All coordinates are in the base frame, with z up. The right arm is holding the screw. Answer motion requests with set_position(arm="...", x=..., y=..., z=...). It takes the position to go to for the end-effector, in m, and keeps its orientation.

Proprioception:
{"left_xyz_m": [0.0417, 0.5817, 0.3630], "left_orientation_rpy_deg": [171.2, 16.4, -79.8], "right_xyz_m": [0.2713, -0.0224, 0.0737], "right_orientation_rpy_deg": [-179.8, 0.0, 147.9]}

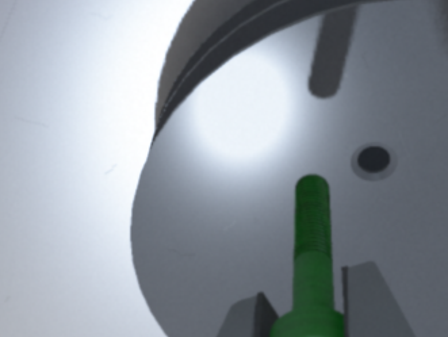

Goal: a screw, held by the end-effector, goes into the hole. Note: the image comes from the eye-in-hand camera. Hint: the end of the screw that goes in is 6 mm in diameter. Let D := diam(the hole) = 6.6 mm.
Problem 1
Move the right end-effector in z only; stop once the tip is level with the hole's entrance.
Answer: set_position(arm="right", x=0.2713, y=-0.0224, z=0.0559)

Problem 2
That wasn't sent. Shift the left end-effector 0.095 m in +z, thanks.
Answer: set_position(arm="left", x=0.0417, y=0.5817, z=0.4580)
